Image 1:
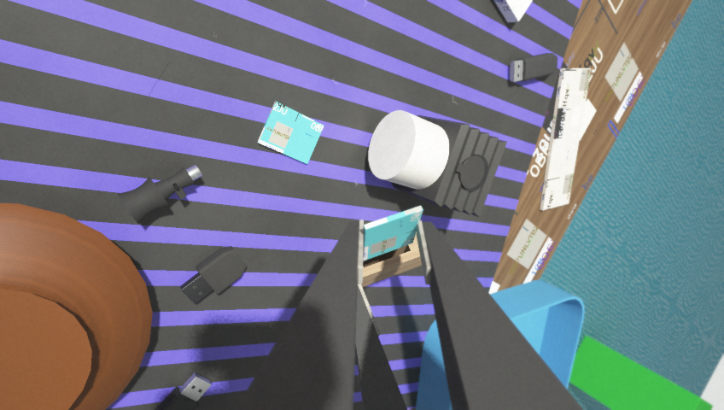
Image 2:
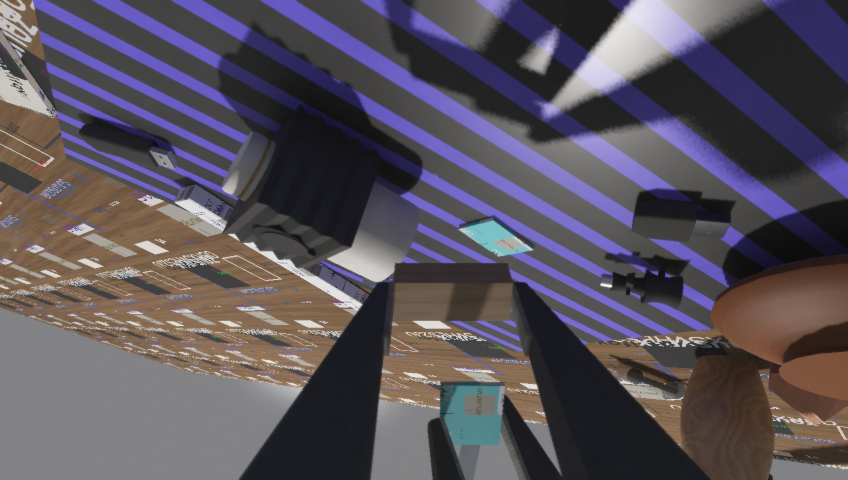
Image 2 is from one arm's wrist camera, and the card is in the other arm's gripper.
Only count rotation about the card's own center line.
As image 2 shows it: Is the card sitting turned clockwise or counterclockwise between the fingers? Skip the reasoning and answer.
clockwise
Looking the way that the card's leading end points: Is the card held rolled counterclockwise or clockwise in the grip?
counterclockwise
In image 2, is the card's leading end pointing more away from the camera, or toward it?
toward
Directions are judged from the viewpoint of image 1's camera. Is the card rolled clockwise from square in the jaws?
no
